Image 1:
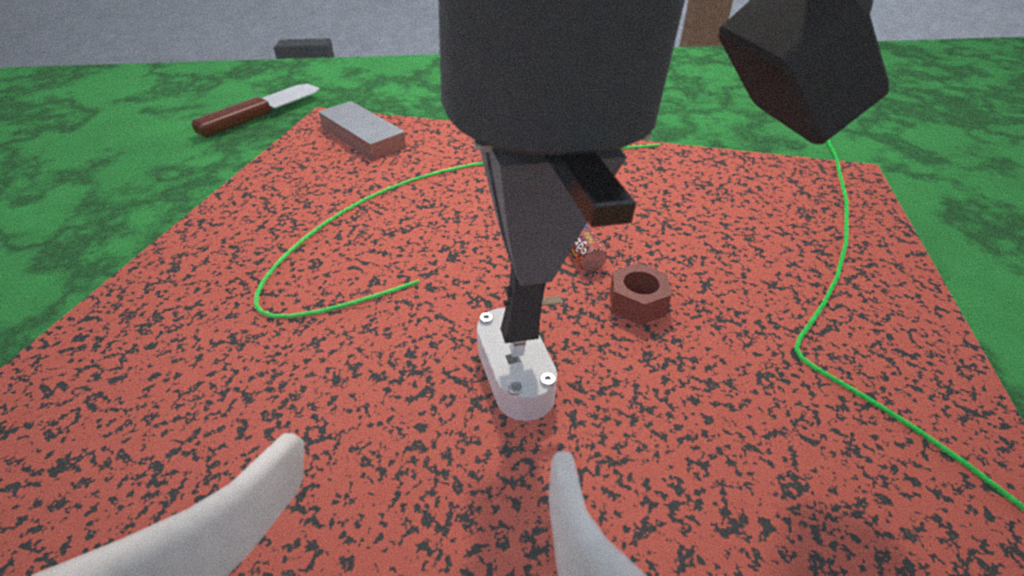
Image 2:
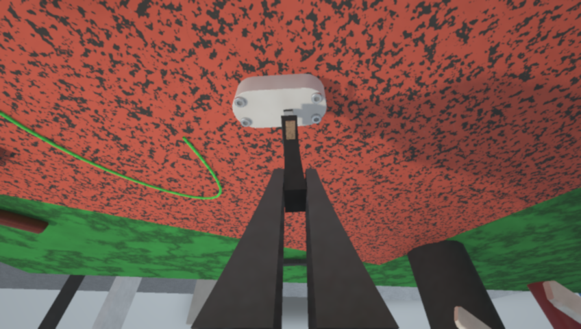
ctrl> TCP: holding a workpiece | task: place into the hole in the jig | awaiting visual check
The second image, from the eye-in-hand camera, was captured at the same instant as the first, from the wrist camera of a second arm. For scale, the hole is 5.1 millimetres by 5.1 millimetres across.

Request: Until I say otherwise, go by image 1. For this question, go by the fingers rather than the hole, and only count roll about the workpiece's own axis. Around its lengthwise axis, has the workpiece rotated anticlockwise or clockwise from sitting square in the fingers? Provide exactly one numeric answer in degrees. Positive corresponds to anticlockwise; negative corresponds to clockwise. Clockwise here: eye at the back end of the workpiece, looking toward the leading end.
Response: 0

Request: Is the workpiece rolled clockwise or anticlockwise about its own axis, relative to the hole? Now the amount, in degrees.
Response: Clockwise, 3°

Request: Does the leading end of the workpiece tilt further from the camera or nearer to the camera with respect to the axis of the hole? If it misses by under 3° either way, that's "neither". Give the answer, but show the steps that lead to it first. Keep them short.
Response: If it were straight, the workpiece would be seen about 42° from end-on
It's seen about 40° from end-on
Its back end leans 42 - 40 = 2° nearer to the camera, so its leading end points further from the camera
=> neither

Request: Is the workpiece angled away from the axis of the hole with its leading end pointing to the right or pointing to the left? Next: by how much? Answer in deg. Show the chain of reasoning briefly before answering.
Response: Leading end at [516, 353]
30 mm back along its center line: [524, 300]
If it were straight, that would be at [516, 297]
The difference has a component of 7.8 px to the right
At about 2.79 px/mm, that's 7.8 / 2.79 = 2.8 mm
Its back end leans asin(2.8 / 30) = 5° that way, so its leading end points to the left
=> Left, 5°

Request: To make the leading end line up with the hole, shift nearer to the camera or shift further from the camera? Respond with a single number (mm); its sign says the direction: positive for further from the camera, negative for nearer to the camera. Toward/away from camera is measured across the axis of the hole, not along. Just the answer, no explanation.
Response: -0.4

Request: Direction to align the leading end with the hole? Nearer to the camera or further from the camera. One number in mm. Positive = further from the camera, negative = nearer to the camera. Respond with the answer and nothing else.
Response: -0.4
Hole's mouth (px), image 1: [512, 358]
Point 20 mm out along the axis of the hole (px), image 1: [513, 322]
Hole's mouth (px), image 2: [288, 113]
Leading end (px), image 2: [288, 113]
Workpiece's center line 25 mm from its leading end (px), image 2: [290, 143]
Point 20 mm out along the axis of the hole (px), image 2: [287, 138]
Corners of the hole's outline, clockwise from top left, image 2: [283, 109], [292, 109], [293, 116], [284, 117]
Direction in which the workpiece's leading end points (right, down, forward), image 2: [-0.07, -0.70, 0.71]
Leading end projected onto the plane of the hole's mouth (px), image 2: [288, 111]
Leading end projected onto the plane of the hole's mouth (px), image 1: [516, 357]
